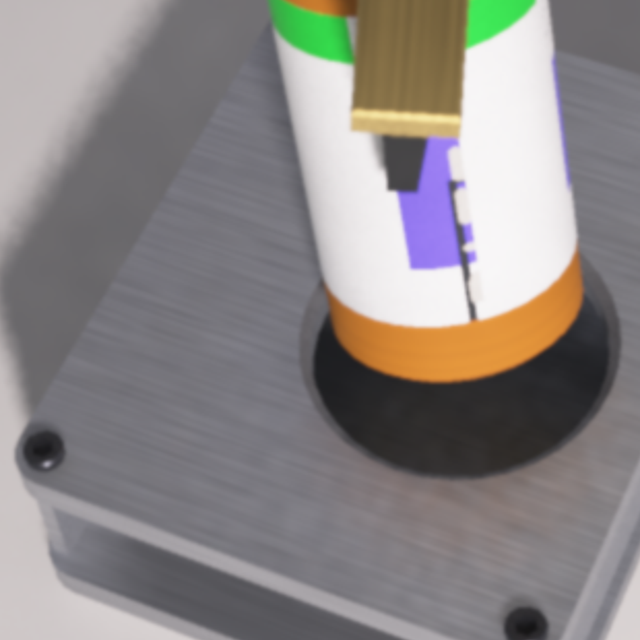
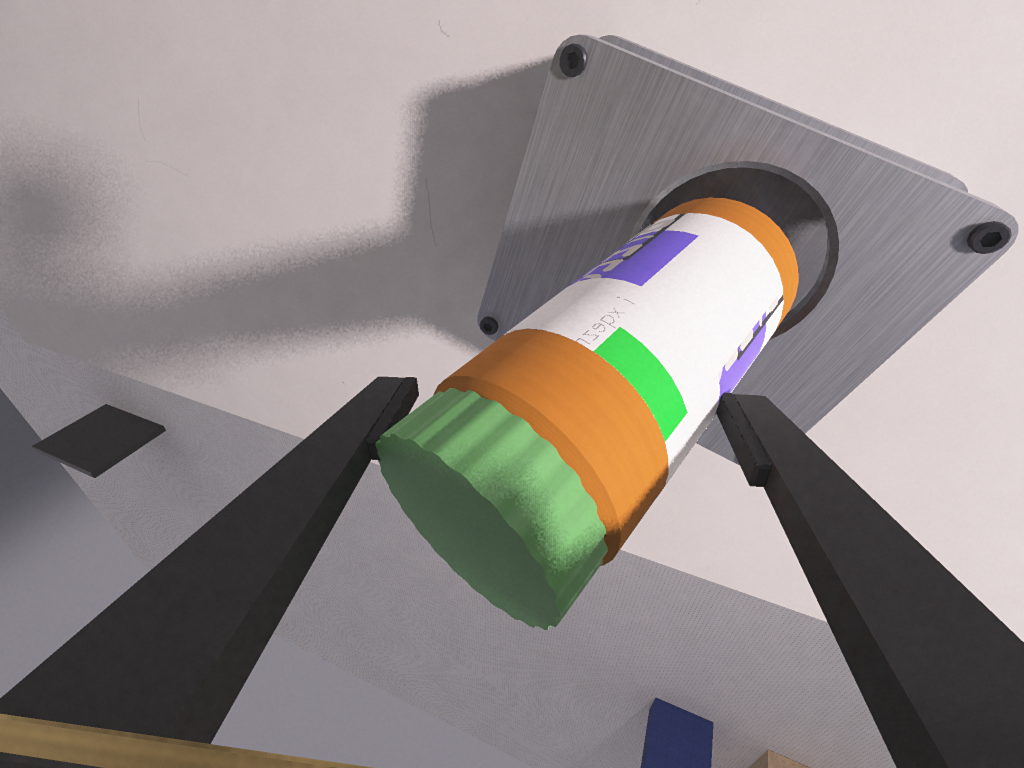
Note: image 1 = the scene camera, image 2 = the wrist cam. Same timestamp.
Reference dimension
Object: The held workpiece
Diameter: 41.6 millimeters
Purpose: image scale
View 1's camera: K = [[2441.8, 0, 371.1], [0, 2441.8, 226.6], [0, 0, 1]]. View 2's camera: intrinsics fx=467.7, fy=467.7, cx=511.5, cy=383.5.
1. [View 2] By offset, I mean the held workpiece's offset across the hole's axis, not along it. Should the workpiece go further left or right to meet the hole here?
right

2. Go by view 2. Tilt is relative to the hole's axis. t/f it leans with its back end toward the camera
false

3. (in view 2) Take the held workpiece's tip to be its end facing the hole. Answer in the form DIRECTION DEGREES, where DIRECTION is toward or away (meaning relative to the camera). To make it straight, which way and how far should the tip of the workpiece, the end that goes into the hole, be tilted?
away 5

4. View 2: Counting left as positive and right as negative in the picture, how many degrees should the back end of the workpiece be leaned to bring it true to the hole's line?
-19°

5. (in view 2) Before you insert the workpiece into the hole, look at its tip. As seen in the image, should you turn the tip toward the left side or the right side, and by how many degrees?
The left side, 19 degrees
